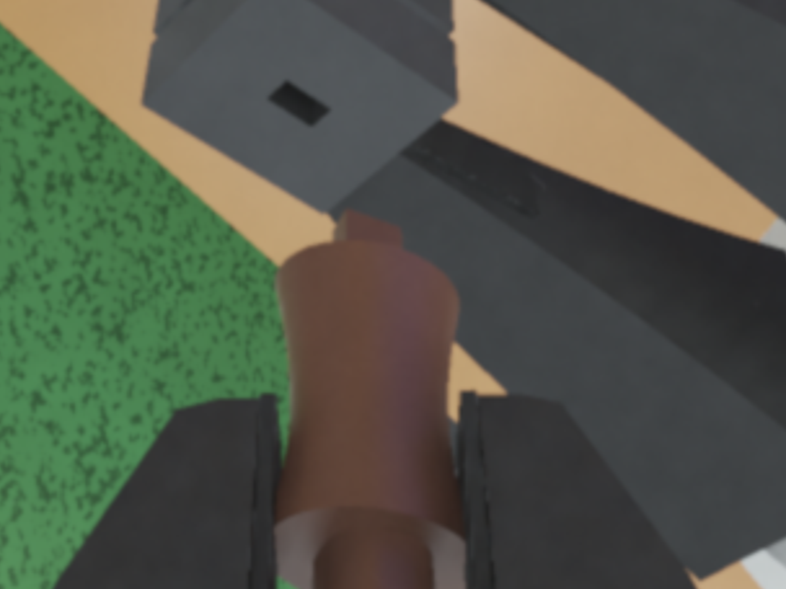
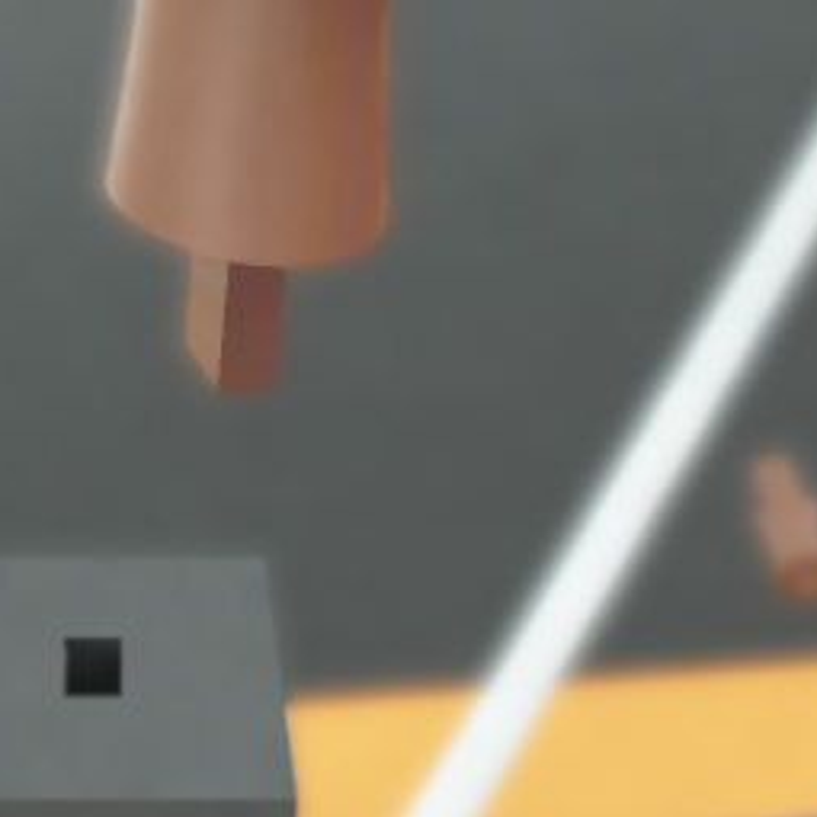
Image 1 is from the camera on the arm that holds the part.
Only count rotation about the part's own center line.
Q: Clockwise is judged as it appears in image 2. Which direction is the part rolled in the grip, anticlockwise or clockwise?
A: Clockwise
